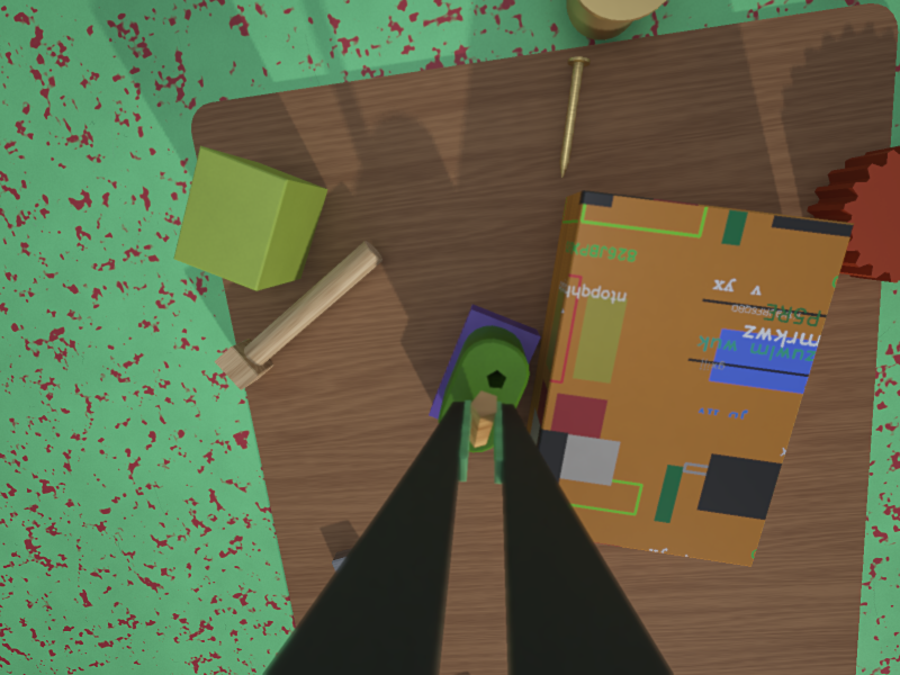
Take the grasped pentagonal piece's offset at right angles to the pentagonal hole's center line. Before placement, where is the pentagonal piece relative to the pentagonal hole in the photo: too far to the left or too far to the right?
It's too far to the left.
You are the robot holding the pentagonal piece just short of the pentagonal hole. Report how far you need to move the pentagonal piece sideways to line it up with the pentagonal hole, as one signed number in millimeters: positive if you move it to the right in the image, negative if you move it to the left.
+7.0 mm
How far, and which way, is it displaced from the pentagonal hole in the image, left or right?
7.0 mm left
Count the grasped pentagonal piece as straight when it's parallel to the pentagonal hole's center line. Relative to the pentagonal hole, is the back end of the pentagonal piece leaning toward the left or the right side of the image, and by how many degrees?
Toward the right side, 3 degrees
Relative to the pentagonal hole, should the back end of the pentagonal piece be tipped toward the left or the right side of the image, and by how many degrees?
Toward the left side, 3 degrees
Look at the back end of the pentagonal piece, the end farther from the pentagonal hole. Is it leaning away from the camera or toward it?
Toward it
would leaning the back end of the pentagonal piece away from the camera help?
yes
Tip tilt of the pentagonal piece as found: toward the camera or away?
As found, the tip is tilted 33° away from the camera.
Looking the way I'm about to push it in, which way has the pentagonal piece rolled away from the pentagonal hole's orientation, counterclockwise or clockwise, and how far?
Counterclockwise, 20°.
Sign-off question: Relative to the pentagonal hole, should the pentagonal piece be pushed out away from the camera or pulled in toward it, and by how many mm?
In toward the camera, 21.6 mm
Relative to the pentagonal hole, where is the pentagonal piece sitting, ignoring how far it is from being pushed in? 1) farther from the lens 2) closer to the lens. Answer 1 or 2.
1
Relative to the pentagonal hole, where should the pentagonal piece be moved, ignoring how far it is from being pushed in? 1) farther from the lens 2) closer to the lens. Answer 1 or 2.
2
